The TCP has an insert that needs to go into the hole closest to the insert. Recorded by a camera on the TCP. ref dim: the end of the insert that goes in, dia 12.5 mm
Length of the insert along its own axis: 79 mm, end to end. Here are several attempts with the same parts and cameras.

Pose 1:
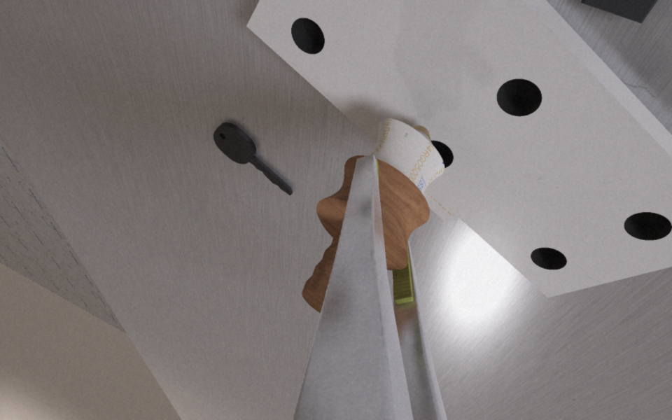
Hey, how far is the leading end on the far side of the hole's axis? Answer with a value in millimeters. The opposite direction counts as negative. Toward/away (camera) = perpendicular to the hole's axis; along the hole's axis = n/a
-10
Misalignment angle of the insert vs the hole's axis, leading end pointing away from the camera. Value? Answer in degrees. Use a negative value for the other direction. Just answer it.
-1

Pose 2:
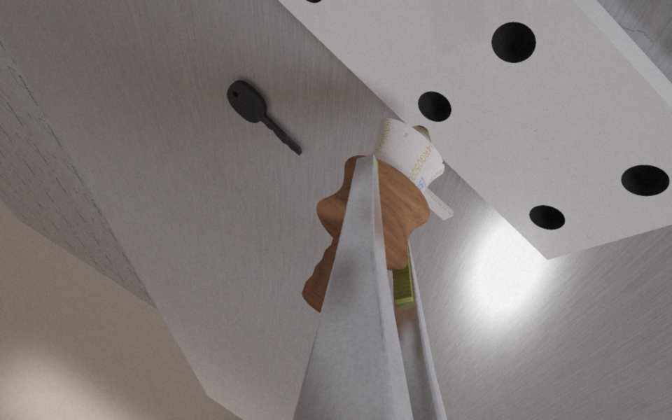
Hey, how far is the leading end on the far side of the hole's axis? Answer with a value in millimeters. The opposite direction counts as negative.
-1
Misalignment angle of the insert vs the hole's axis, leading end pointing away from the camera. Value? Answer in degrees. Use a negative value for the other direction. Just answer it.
2

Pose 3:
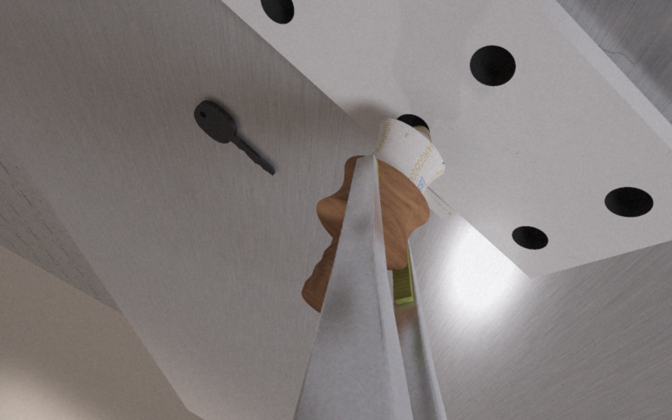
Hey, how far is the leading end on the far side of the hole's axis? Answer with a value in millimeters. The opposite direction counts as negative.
-3
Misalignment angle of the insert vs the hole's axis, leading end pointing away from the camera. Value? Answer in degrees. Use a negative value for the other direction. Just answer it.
0

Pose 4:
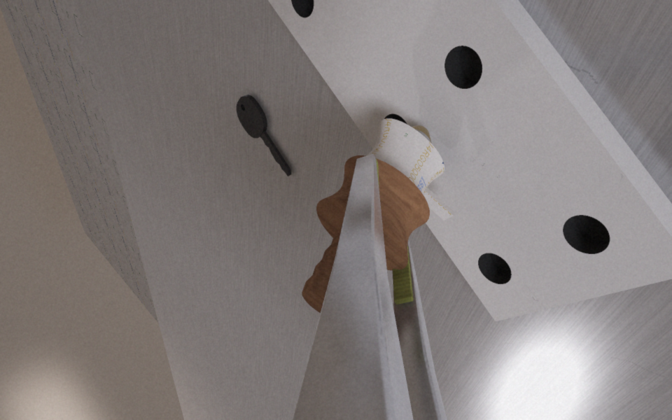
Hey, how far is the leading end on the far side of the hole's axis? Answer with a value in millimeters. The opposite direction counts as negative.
-13
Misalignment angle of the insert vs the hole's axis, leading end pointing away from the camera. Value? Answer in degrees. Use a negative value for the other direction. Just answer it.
5

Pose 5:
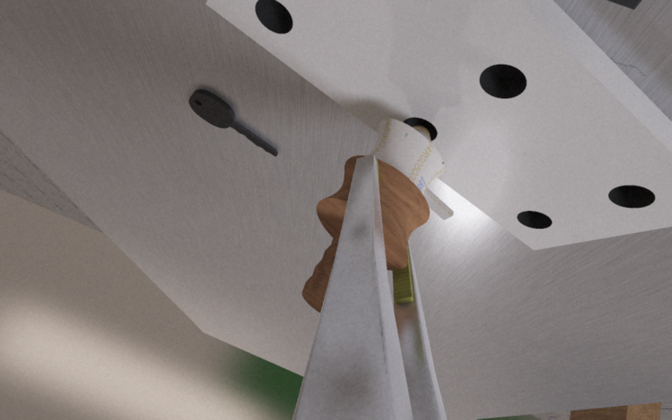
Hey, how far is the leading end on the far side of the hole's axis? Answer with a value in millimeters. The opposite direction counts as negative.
-3
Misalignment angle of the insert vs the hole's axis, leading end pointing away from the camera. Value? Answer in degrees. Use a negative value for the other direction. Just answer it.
11
